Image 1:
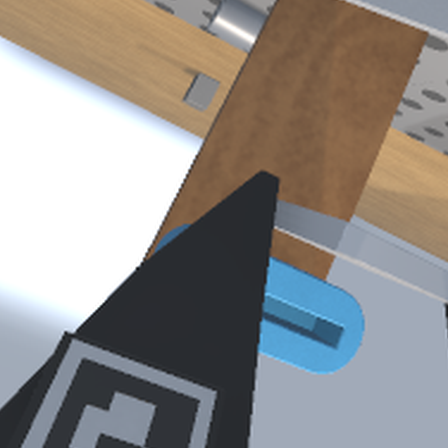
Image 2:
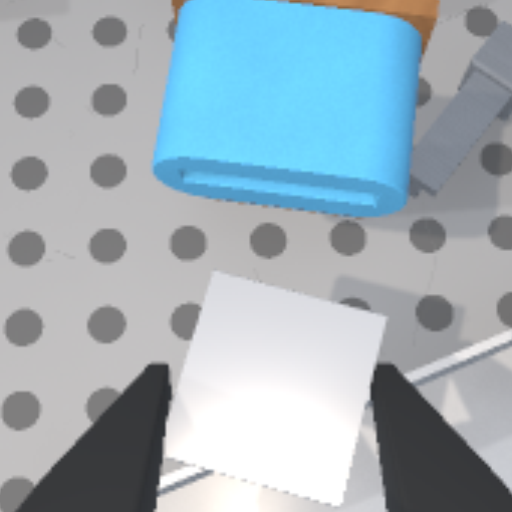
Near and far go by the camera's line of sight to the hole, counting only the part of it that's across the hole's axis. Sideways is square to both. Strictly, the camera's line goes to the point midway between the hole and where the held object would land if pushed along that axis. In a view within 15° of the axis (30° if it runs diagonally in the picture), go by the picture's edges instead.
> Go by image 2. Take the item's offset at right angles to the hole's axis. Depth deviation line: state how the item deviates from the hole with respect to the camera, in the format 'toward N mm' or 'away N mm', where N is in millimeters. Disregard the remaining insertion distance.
away 18 mm
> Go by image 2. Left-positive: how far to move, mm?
7 mm
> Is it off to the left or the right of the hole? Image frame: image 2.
right
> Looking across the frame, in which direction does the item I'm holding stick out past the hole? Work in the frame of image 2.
To the right.
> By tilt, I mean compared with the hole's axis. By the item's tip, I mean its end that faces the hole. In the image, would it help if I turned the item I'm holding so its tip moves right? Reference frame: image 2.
No
